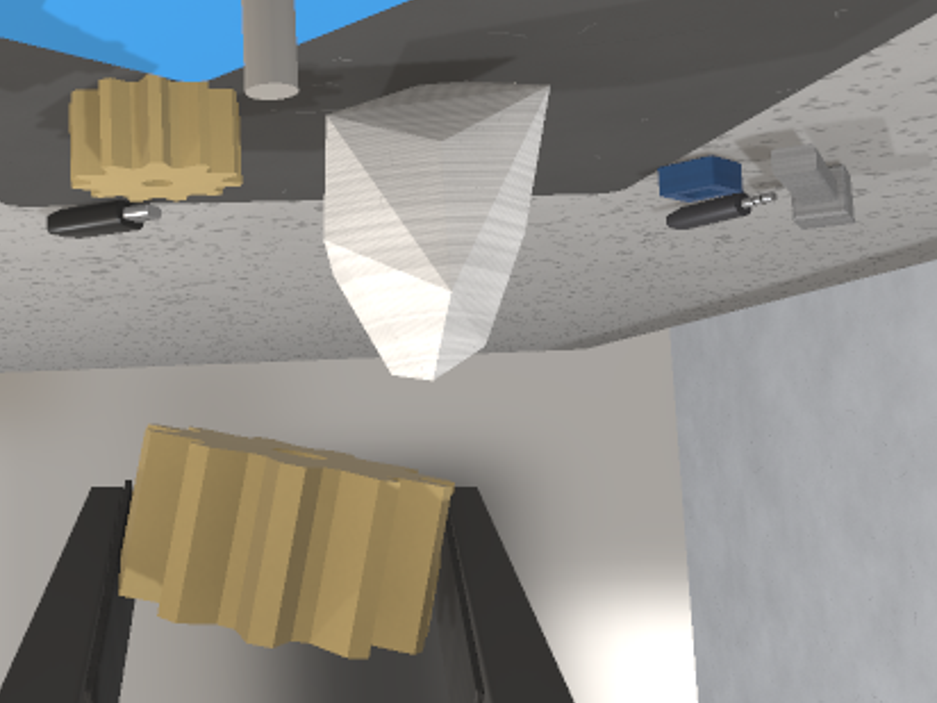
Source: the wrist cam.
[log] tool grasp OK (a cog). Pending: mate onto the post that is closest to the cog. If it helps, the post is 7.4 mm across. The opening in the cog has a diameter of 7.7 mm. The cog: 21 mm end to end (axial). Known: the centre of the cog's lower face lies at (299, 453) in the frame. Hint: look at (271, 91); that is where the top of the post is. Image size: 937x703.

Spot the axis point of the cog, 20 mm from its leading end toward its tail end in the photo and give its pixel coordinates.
(272, 602)

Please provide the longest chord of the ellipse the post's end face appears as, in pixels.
53 px

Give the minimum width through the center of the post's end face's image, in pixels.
16 px

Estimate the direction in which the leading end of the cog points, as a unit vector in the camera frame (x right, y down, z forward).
[0.18, -0.98, 0.04]

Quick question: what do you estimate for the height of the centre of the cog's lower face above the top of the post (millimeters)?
49.5 mm

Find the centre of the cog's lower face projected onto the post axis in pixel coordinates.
(287, 454)

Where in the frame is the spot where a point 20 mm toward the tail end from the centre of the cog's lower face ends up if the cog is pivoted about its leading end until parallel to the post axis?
(306, 606)

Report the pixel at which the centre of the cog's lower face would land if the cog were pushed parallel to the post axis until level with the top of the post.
(284, 91)

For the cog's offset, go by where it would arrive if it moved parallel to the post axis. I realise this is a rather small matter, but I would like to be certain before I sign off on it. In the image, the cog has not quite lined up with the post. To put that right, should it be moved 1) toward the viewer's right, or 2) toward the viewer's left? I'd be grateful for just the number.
2

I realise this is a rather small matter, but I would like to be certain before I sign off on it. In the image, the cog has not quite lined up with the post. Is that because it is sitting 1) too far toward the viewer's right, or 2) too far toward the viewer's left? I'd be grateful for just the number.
1

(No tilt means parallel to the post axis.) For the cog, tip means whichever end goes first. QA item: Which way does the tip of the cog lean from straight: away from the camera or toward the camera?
The tip leans 3° toward the camera.

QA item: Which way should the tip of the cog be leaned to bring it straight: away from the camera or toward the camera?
The tip should be leaned 3° away from the camera.

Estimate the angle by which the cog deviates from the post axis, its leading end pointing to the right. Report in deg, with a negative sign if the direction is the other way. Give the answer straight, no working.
13

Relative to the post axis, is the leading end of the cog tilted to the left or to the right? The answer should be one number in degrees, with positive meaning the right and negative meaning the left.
13

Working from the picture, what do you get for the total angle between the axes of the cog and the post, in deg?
13°
